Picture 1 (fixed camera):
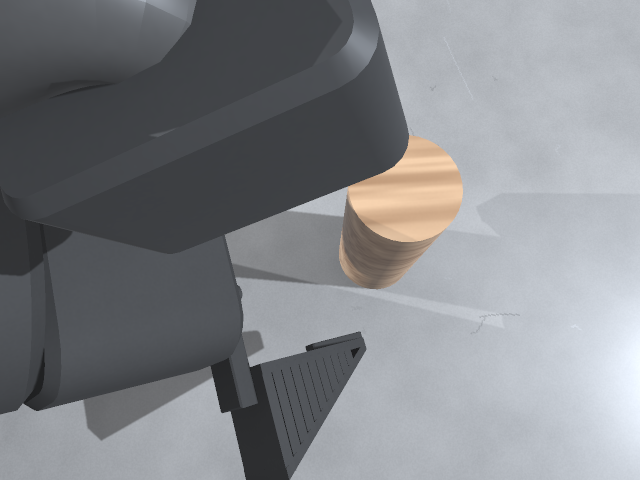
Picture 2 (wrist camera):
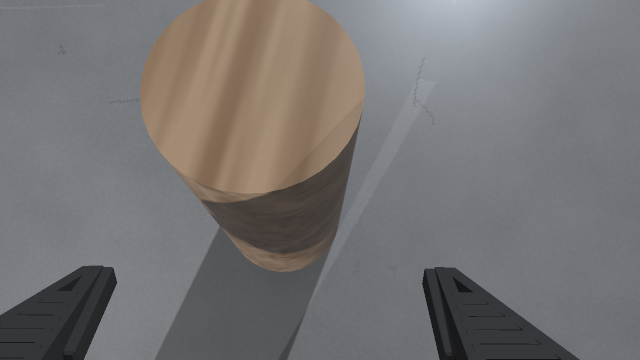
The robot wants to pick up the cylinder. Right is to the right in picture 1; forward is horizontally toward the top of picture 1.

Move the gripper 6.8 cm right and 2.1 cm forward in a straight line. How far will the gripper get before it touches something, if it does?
About 3.7 cm
